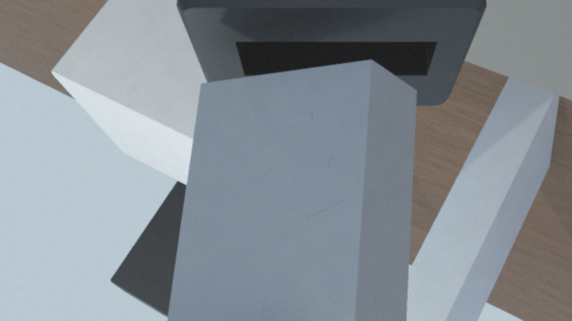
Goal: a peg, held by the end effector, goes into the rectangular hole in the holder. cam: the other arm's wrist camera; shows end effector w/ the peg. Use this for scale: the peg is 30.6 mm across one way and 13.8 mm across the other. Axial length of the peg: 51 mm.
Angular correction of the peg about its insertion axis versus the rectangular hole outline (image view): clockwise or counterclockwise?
clockwise

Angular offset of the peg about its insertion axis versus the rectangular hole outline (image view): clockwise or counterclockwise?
counterclockwise

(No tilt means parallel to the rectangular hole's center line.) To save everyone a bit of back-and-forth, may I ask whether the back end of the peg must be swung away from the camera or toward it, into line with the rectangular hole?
Toward

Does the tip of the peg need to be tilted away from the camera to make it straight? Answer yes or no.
yes

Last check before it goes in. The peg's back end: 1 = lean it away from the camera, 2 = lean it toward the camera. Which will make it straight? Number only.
2

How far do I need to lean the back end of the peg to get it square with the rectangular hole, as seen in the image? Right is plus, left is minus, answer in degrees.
4.5°

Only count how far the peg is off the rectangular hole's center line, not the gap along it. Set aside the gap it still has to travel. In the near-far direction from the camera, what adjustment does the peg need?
Move it farther from the camera.

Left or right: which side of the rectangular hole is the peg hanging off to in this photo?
left

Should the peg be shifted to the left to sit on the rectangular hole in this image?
No
